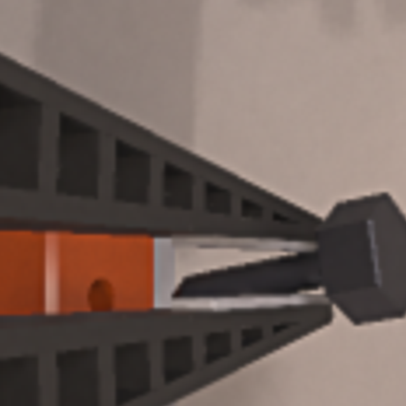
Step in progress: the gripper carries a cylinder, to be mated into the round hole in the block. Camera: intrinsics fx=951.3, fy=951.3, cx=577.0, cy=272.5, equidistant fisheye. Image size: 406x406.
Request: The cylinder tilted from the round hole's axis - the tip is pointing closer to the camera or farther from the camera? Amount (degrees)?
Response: 3° closer

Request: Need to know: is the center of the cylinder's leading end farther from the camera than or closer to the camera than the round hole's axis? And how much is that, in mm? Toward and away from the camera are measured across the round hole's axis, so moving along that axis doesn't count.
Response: 0.1 mm closer

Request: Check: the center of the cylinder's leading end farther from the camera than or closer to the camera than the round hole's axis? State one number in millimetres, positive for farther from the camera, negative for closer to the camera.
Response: -0.1

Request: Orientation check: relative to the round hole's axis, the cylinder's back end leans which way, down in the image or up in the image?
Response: up

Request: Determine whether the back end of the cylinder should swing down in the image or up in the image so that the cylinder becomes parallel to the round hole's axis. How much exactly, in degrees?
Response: 10° down
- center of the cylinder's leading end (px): (173, 297)
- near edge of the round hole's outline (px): (87, 297)
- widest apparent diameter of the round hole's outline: 40 px
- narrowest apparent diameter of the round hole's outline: 26 px
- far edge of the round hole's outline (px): (114, 297)
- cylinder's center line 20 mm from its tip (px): (256, 281)
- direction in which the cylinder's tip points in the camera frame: [-0.96, 0.16, 0.21]
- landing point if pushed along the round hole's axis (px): (101, 295)
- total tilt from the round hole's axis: 10°
